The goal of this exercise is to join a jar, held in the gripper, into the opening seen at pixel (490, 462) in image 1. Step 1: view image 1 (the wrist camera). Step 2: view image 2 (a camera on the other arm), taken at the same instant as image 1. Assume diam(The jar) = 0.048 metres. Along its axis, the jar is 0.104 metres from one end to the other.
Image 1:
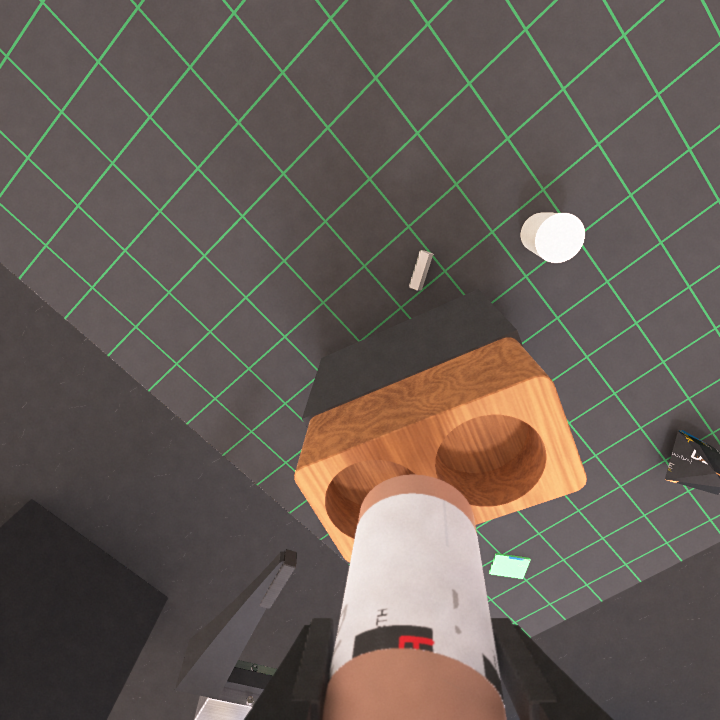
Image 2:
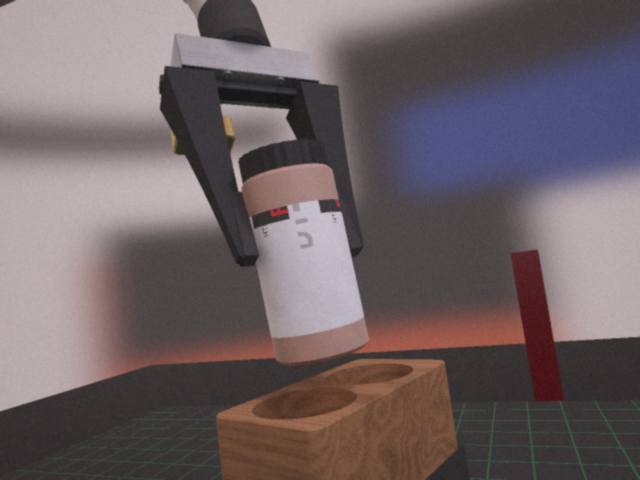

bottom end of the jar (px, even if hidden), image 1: (416, 518)
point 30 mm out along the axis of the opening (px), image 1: (508, 508)
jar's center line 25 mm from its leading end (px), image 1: (415, 566)
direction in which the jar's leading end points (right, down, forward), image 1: [0.13, -0.37, 0.92]
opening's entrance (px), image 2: (369, 373)
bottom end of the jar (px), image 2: (323, 352)
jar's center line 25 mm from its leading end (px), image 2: (312, 303)
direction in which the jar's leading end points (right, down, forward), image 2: [0.21, 0.98, -0.06]
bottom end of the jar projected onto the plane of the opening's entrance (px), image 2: (328, 391)
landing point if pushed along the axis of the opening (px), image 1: (412, 489)
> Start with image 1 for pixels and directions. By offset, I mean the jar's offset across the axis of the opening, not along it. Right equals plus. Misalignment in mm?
-37.0 mm
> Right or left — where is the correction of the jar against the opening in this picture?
Right
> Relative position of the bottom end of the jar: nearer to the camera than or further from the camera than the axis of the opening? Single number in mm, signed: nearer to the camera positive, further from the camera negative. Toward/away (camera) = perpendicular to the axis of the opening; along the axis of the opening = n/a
-5.6
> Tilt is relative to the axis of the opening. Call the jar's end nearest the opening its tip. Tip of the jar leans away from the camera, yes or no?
Yes
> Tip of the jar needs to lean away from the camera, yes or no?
No
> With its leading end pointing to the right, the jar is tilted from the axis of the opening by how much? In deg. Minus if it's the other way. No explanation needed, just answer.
5
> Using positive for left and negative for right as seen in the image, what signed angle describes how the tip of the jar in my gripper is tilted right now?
-5°
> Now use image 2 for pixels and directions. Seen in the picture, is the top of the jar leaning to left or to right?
left
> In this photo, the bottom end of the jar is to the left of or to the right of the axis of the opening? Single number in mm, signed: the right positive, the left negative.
-23.1
